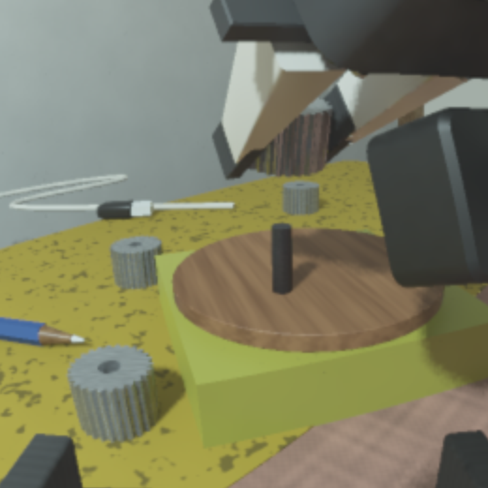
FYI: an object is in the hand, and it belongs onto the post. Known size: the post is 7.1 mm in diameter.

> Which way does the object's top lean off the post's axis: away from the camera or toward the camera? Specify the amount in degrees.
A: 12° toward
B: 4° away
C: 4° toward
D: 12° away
A

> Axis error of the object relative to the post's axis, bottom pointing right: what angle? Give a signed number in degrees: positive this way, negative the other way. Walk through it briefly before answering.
Bottom at (283, 160)
10 mm back along its center line: (285, 131)
If it were straight, that would be at (282, 129)
The difference has a component of 2.7 px right
At about 3.17 px/mm, that's 2.7 / 3.17 = 0.9 mm
Its top leans asin(0.9 / 10) = 5° that way, so its bottom points left
Answer: -5

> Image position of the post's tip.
(281, 225)

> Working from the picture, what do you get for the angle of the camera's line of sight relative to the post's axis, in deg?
73°

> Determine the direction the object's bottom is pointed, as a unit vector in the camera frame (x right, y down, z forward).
[-0.06, 0.83, 0.55]

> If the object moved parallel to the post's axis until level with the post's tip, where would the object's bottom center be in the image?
(284, 225)

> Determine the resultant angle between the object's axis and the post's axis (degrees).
13°
